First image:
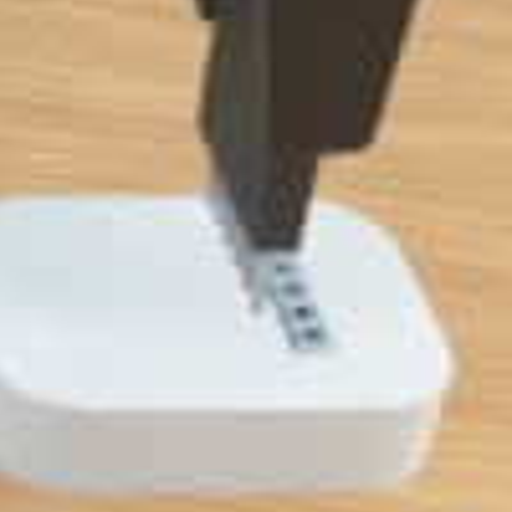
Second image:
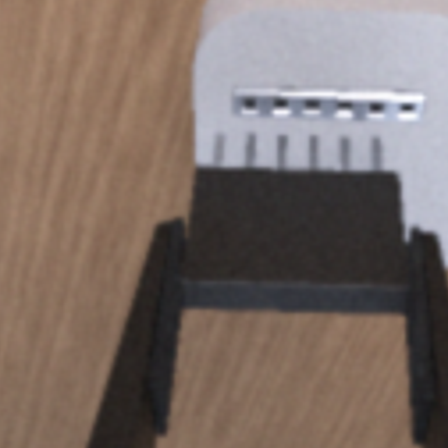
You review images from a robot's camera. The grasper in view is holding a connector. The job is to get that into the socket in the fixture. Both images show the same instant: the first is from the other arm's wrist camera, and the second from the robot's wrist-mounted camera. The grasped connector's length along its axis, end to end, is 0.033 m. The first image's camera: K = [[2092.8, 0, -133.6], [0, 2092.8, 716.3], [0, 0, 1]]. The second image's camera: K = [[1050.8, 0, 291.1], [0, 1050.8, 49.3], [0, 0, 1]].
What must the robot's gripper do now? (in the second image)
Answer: Shift the connector 4.9 mm right and 6.2 mm to the near side. Then push it straight in.
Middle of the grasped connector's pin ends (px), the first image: (232, 255)
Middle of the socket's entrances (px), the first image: (287, 276)
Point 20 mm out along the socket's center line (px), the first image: (321, 138)
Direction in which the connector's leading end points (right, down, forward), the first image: [-0.04, 0.71, 0.70]
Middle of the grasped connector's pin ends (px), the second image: (298, 138)
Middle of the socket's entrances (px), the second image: (328, 107)
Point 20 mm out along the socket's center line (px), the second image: (330, 194)
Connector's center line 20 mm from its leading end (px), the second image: (296, 228)
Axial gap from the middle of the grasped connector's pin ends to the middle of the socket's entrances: 0.2 mm
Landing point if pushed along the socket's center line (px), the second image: (298, 137)
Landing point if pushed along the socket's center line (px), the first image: (231, 256)
